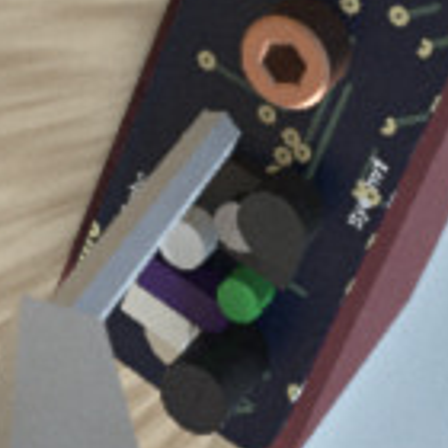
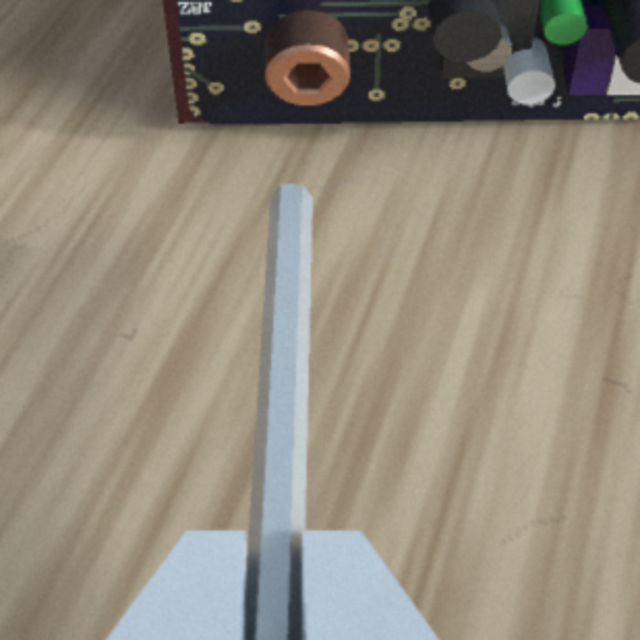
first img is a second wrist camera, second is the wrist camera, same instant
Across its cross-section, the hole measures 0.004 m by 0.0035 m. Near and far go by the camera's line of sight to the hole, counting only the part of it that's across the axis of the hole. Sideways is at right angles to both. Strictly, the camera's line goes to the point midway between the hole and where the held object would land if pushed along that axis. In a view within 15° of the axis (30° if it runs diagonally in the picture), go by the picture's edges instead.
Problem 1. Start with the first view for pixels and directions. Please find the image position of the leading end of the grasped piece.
(218, 129)
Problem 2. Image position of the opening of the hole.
(282, 64)
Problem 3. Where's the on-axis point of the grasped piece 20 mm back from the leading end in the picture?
(112, 264)
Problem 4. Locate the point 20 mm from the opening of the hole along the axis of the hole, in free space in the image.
(169, 166)
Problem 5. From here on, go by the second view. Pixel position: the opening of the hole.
(307, 78)
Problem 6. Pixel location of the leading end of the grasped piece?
(291, 195)
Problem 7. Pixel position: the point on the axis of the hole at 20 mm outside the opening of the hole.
(311, 251)
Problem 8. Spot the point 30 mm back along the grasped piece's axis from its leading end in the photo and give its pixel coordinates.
(276, 531)
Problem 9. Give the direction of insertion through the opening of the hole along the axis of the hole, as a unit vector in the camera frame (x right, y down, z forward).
[0.00, -0.68, 0.73]
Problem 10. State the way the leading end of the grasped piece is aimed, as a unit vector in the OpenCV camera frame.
[0.04, -0.60, 0.80]
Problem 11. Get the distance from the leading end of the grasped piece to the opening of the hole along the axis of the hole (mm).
15 mm
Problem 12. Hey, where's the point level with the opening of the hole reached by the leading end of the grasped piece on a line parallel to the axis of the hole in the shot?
(291, 71)
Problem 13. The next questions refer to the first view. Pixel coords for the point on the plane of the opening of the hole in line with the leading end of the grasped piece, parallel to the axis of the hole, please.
(299, 55)
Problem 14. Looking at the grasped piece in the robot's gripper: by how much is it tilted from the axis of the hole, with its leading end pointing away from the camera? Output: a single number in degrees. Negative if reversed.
4
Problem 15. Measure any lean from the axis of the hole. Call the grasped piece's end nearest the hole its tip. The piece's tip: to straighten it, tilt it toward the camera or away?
Toward, by 4°.
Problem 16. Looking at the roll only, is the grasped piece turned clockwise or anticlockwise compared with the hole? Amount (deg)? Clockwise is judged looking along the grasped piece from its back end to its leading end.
clockwise, 2°
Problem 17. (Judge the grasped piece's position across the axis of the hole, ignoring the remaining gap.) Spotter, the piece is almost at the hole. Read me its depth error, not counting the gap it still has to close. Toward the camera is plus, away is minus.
+2 mm
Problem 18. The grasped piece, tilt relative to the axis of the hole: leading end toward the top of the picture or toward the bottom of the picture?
up
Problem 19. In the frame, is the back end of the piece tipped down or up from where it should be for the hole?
down
